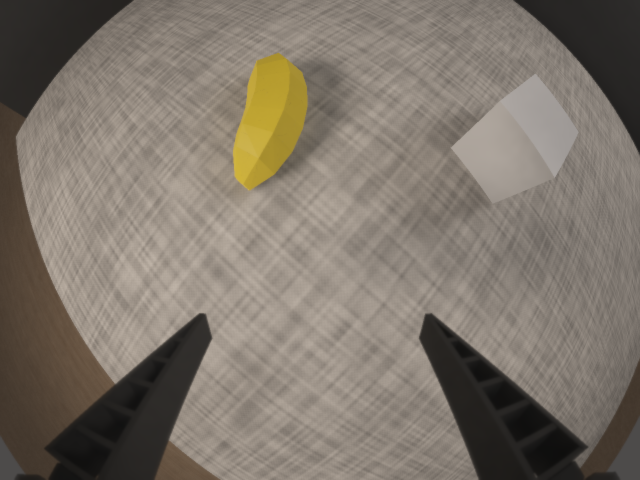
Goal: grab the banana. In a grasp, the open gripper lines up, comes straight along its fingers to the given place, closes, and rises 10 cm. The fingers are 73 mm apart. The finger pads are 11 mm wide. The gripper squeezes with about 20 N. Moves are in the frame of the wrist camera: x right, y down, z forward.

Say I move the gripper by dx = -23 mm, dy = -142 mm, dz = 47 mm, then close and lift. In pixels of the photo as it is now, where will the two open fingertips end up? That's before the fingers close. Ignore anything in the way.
(224, 62) and (340, 55)

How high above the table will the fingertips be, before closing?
22 mm

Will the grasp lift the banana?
No
